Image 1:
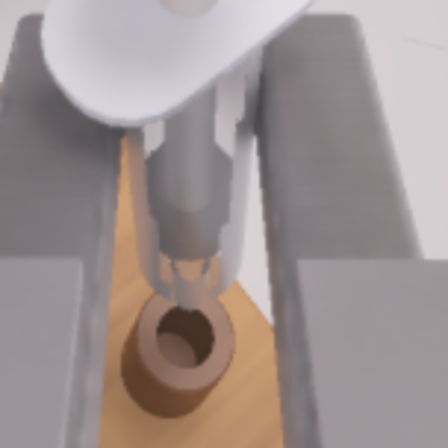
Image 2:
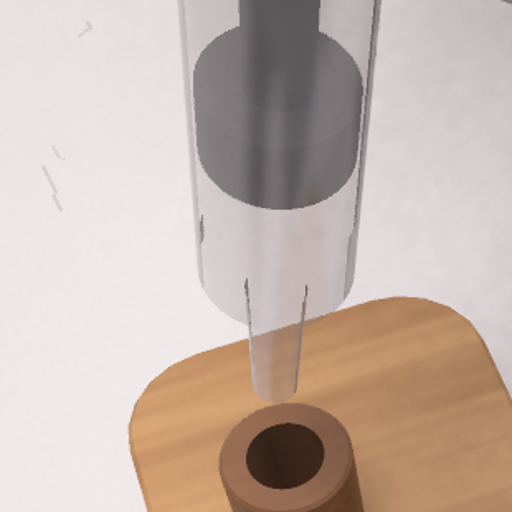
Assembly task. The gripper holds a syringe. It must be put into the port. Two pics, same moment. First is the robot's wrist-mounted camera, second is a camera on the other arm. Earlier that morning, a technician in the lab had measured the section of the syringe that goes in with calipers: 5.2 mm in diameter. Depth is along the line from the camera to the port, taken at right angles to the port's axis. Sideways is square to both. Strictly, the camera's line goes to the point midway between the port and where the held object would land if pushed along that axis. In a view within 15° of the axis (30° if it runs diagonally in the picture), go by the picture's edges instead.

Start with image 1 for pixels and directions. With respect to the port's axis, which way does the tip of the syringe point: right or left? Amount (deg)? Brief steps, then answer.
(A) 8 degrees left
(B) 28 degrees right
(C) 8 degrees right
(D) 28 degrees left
Tip at (190, 293)
50 mm back along its center line: (189, 139)
If it were straight, that would be at (276, 142)
The difference has a component of 75.8 px left
At about 10.34 px/mm, that's 75.8 / 10.34 = 7.3 mm
Its upper end leans asin(7.3 / 50) = 8° that way, so its tip points right
Final answer: C
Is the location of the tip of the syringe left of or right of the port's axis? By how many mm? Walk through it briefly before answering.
Tip at (190, 293), port at (185, 336)
Gap along the axis ≈ 14.8 mm
Pushed straight in, it lands at (171, 325)
Its miss has a component of 17.5 px left
Scale that way ≈ 7.55 px/mm
Offset = 17.5 / 7.55 = 2.3 mm
Final answer: Left, 2.3 mm
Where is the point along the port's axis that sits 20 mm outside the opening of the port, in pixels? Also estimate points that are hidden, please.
(212, 292)
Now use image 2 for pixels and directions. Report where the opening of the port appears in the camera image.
(285, 455)
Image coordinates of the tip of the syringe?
(275, 383)
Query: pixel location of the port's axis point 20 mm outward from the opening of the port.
(252, 332)
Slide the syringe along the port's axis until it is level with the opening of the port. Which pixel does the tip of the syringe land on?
(297, 470)
